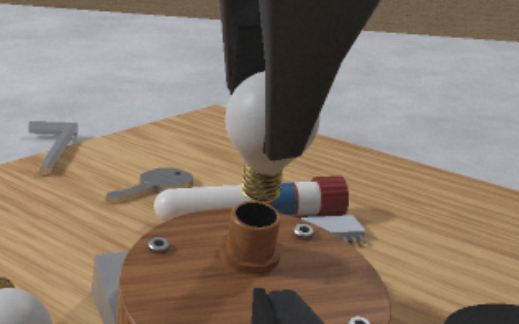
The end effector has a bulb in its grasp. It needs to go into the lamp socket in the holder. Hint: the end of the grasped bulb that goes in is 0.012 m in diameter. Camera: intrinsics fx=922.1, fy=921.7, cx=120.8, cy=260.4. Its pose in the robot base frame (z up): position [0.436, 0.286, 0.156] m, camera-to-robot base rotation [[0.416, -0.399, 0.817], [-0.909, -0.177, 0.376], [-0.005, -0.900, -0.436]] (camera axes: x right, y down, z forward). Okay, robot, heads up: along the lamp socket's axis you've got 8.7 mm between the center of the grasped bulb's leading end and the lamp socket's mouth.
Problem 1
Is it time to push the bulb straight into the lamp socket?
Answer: Not yet. Swing the bulb's tail end 6° further from the camera, pivoting on its leading end. Then guide it straight in.
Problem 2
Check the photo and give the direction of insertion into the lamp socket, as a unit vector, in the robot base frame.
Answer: [0.19, 0.14, -0.97]
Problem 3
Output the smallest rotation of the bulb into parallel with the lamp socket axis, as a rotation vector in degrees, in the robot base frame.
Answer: [-1, 6, 1]
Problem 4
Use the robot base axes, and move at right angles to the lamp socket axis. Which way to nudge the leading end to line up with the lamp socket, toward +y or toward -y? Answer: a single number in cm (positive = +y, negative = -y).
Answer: +0.01
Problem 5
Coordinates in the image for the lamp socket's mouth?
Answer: [256, 214]
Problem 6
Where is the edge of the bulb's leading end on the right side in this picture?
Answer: [279, 194]
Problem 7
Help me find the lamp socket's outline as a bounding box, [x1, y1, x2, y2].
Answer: [235, 202, 276, 227]
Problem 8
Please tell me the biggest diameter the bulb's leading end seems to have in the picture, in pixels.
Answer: 38 px
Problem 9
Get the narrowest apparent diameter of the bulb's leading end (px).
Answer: 24 px
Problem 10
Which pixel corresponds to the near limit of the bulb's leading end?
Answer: [258, 203]
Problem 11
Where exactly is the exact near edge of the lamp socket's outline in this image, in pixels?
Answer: [254, 226]
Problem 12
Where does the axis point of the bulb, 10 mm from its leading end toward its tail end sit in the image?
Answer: [264, 165]
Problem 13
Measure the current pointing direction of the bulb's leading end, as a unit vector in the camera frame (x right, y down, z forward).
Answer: [-0.02, 0.70, 0.71]
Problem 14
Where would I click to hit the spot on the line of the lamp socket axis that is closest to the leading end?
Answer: [260, 191]
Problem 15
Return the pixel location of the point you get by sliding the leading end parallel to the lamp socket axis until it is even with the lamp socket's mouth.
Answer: [256, 214]
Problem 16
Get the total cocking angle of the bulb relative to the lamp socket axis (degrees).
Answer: 6°
